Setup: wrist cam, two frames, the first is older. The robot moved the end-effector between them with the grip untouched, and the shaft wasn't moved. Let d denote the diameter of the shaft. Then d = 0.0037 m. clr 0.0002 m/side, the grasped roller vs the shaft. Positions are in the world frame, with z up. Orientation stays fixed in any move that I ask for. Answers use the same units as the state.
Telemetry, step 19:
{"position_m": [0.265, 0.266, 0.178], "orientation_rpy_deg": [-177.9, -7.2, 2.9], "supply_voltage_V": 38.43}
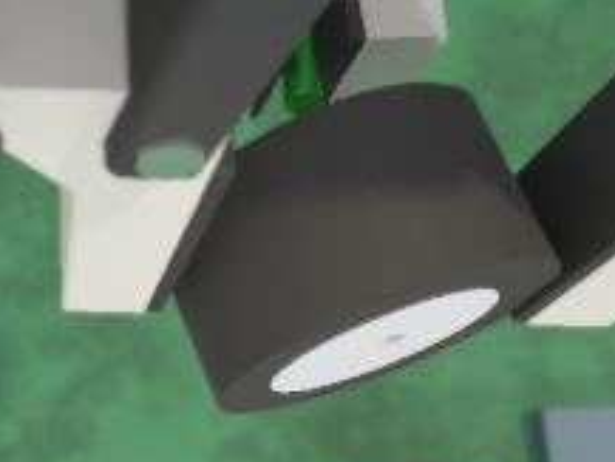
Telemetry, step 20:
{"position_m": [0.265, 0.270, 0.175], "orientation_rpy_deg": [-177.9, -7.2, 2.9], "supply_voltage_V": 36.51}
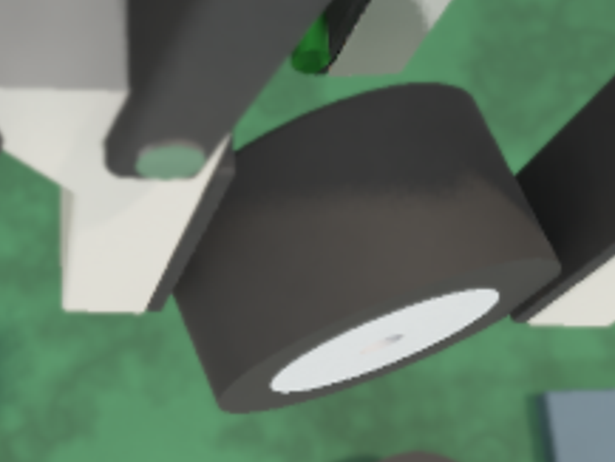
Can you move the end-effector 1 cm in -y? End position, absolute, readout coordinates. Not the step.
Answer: [0.265, 0.260, 0.175]
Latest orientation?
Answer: [-177.9, -7.2, 2.9]
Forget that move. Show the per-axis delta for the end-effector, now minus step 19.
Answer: [0.000, 0.004, -0.003]
